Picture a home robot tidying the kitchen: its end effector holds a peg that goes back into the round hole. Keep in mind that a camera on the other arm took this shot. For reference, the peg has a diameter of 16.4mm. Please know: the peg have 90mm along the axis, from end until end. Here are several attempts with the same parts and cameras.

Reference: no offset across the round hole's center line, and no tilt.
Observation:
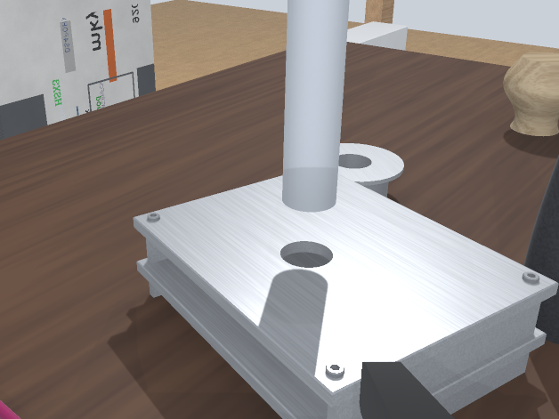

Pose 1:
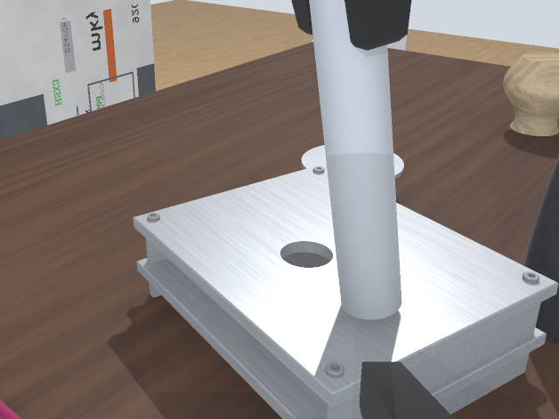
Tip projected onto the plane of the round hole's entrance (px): [370, 307]

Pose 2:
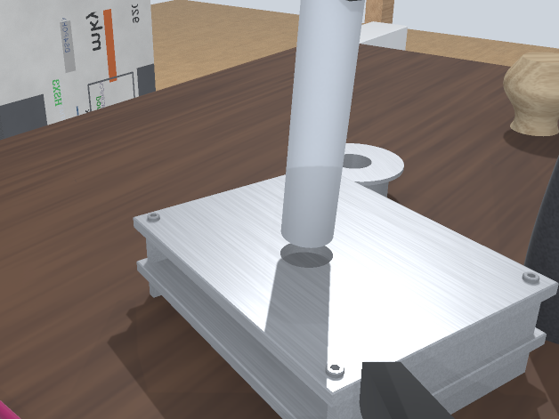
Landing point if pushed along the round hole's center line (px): [306, 254]

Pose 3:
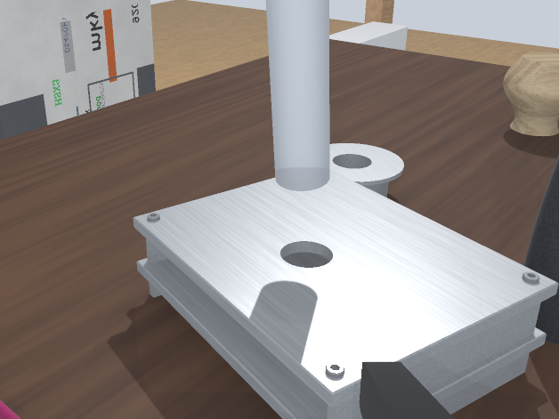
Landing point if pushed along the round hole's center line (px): [299, 252]

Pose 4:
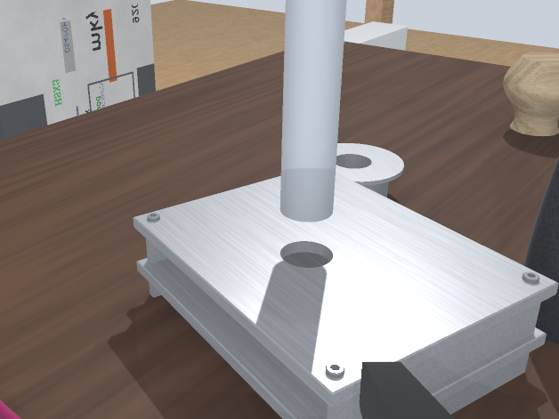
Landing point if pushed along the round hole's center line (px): [304, 250]

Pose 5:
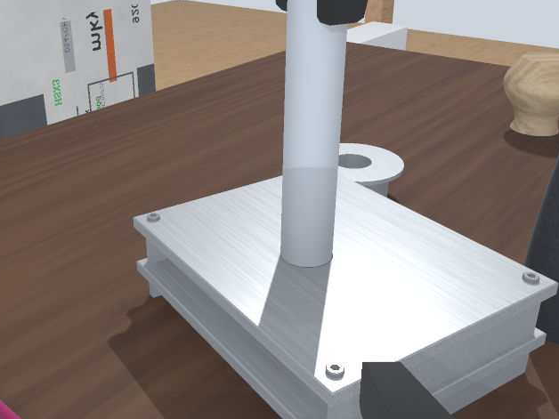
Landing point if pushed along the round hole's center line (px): [306, 253]

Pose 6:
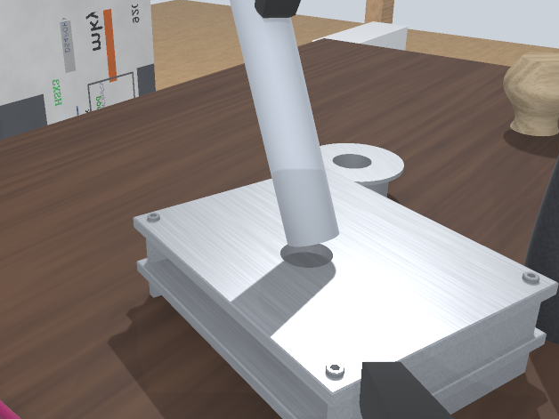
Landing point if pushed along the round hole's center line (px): [312, 257]

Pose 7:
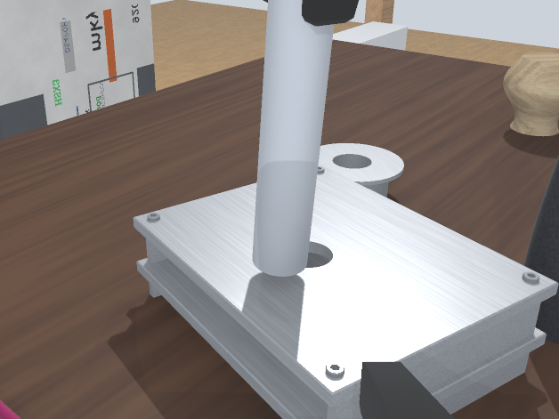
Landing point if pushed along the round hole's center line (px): [279, 274]
